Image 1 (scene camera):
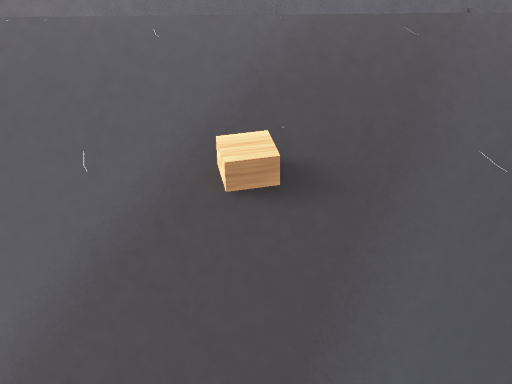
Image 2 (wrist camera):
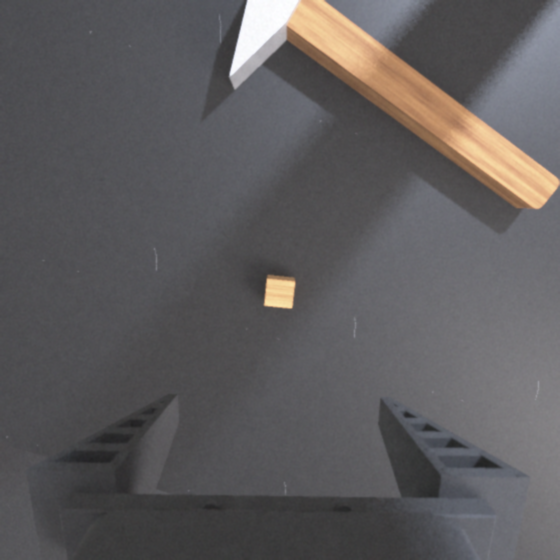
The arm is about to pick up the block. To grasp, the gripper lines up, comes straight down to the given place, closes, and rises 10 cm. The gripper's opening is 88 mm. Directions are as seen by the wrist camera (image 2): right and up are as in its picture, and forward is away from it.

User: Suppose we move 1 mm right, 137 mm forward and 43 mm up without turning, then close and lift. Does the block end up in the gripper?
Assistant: Yes
